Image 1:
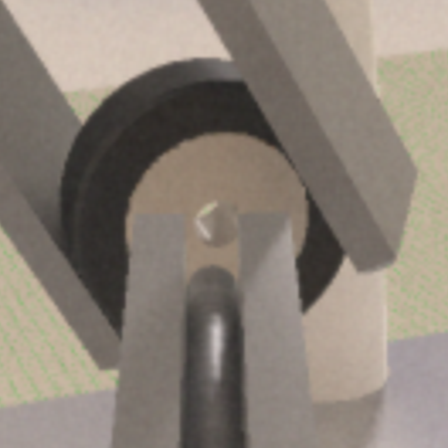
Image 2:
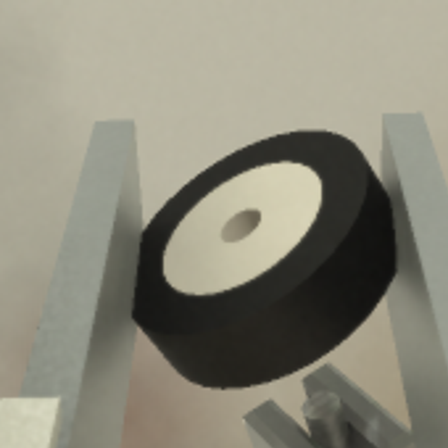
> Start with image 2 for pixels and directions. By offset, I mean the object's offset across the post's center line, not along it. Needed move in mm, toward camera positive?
2.2 mm

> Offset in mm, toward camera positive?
-2.2 mm

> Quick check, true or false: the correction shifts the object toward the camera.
True

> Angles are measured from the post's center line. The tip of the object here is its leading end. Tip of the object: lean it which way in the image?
Left

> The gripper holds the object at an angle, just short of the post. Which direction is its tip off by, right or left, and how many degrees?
Right, 14 degrees

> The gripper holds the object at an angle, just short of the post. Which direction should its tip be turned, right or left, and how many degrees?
Left, 14 degrees
